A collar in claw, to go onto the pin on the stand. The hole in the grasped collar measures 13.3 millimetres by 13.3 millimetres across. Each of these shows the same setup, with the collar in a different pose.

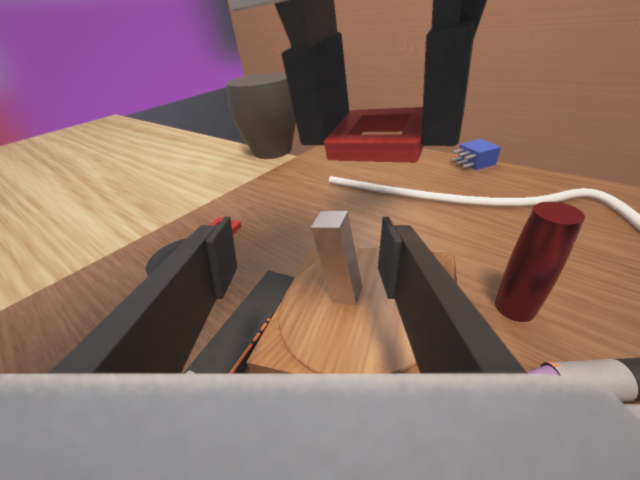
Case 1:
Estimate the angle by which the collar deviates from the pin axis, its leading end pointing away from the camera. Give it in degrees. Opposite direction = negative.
+5

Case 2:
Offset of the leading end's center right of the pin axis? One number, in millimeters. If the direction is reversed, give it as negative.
+20.1

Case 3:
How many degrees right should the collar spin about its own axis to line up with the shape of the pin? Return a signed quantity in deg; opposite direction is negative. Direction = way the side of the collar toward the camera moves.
+4

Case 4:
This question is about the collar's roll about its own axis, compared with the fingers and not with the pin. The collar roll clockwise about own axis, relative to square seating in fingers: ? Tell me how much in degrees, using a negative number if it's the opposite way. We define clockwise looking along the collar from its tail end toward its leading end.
0

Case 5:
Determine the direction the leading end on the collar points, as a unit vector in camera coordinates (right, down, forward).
[0.17, 0.76, 0.63]

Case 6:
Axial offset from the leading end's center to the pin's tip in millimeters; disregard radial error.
34.3 mm

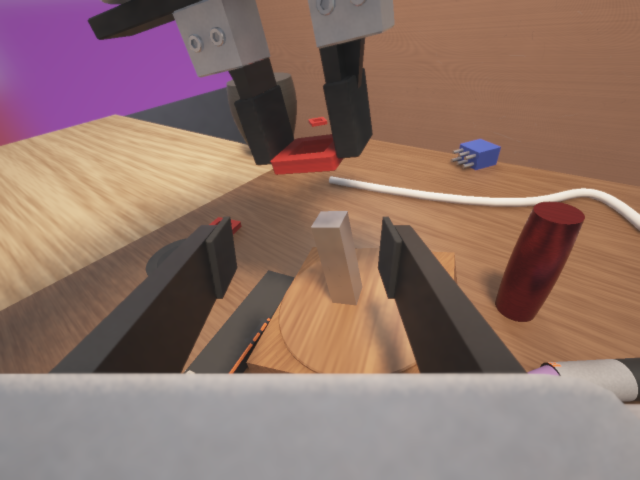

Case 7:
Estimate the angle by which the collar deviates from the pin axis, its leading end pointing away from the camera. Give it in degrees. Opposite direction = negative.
0

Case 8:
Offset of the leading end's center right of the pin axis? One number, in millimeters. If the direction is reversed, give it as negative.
0.0

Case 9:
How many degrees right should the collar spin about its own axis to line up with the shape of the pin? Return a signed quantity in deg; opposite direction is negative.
0

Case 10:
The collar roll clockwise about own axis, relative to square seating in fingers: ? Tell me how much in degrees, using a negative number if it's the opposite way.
0

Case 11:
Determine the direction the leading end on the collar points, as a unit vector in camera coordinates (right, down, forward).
[0.22, 0.80, 0.56]

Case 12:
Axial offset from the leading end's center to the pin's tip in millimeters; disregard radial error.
25.1 mm

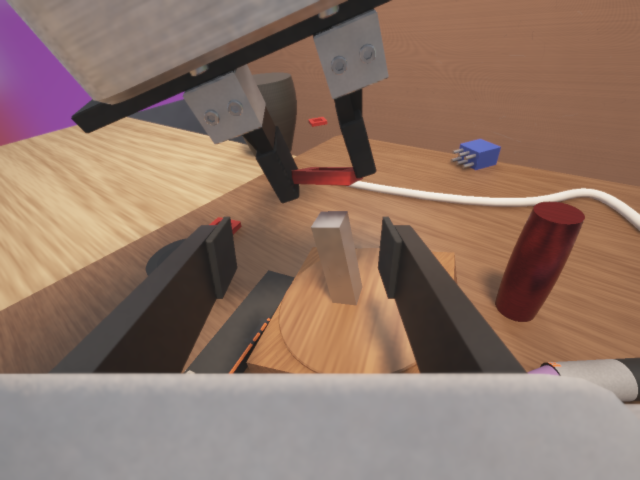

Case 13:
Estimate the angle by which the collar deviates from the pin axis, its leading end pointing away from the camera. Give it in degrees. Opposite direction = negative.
-17

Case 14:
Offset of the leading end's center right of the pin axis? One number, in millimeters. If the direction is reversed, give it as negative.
+3.2

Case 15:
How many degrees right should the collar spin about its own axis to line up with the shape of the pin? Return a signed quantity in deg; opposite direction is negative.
-2

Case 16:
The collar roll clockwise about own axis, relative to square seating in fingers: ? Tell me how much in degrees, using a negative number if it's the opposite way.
+13

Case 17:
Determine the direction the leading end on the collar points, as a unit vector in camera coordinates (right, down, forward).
[0.01, 0.95, 0.30]

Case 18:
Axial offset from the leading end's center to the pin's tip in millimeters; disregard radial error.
12.8 mm

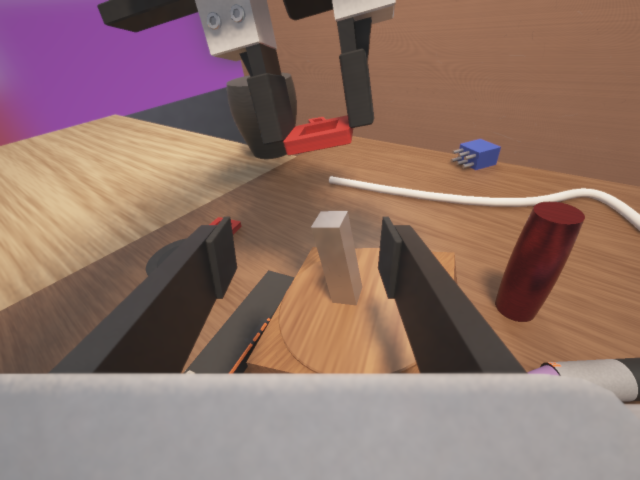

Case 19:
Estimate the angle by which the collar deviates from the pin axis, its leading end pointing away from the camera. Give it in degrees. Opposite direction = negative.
-2

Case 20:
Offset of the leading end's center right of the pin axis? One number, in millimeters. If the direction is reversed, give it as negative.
+3.9

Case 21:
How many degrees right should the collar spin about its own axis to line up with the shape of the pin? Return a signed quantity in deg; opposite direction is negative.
-13

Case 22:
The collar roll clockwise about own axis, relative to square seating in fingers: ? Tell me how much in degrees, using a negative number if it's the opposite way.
-2

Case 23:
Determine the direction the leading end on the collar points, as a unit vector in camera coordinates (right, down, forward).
[0.22, 0.82, 0.52]

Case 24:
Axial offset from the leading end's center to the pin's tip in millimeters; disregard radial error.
28.6 mm

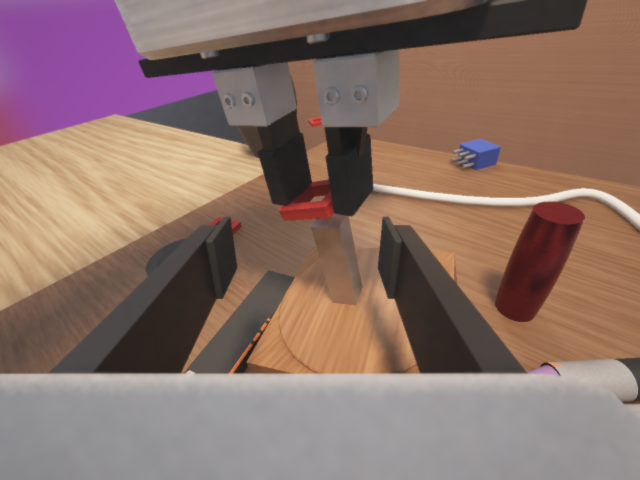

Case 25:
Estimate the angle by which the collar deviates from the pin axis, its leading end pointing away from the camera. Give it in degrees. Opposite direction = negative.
-5

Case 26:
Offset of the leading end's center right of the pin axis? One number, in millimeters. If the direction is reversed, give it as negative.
-2.3

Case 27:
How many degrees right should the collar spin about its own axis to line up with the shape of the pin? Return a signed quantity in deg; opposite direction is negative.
+9

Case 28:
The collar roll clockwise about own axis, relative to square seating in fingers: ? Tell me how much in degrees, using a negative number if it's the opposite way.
0

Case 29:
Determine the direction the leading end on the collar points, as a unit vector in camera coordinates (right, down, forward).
[0.36, 0.80, 0.48]

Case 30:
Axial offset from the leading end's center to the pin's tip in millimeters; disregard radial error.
7.1 mm

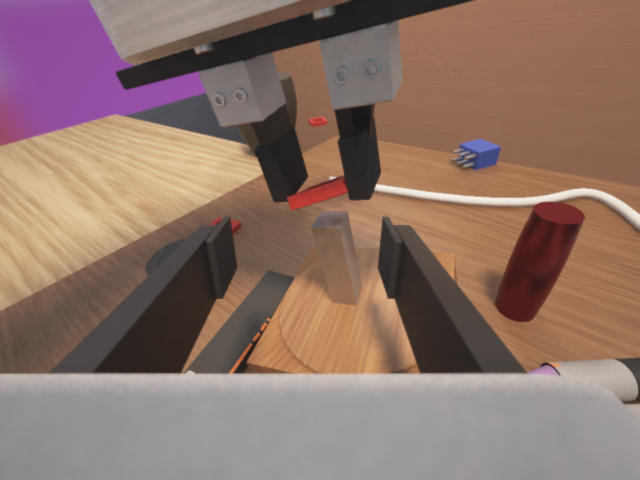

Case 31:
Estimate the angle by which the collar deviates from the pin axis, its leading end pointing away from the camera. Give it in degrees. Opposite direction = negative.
-21

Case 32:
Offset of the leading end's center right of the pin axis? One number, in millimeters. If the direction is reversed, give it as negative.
+1.5

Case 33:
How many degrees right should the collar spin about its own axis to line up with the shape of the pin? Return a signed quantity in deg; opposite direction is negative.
-4

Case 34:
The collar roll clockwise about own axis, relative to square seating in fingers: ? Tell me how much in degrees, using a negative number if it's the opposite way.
-2

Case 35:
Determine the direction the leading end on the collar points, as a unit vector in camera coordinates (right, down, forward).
[0.34, 0.91, 0.22]

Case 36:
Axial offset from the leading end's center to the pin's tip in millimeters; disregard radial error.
10.5 mm

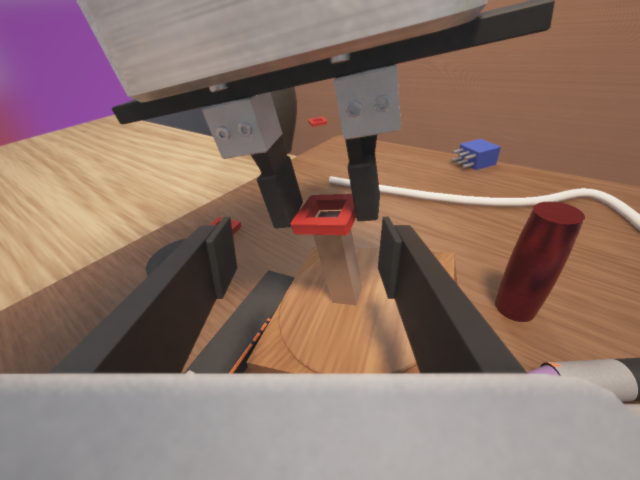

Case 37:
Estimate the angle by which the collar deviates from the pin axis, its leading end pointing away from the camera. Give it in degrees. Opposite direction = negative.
0

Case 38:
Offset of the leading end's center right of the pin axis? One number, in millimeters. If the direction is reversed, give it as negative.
-0.2

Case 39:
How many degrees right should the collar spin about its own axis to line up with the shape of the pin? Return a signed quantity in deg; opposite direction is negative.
0

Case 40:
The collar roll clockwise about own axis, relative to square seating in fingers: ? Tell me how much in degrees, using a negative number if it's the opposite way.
+9

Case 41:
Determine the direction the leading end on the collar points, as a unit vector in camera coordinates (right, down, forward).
[0.22, 0.80, 0.56]

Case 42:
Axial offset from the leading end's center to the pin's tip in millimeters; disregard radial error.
0.2 mm
